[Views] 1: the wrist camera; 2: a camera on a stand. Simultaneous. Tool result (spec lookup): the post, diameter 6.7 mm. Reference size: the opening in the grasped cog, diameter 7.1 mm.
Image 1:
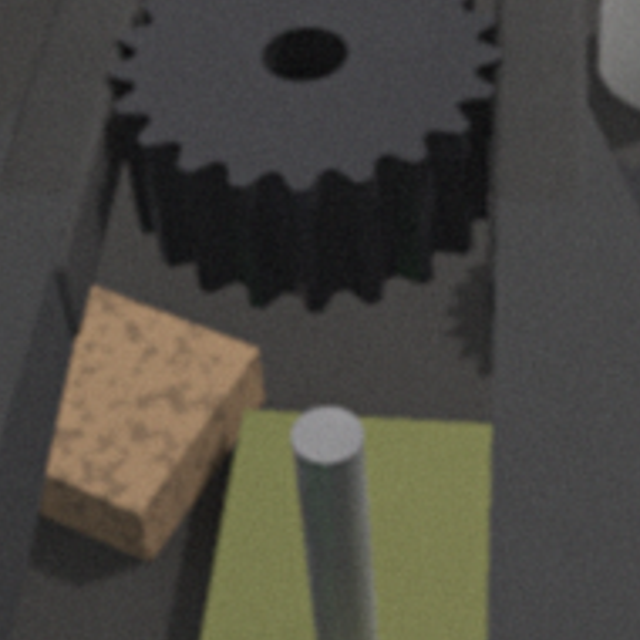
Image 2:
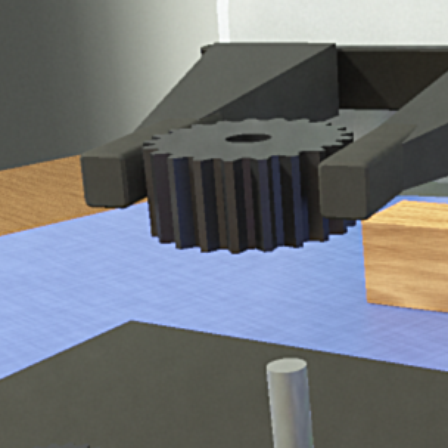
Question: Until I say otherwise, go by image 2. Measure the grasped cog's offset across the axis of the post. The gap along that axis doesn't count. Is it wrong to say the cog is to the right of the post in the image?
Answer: Yes
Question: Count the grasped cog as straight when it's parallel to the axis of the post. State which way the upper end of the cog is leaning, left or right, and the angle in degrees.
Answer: Right, 2 degrees
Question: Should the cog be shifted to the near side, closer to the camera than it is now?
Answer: No
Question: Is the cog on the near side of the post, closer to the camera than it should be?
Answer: Yes
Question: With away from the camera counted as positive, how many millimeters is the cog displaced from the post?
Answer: -7 mm
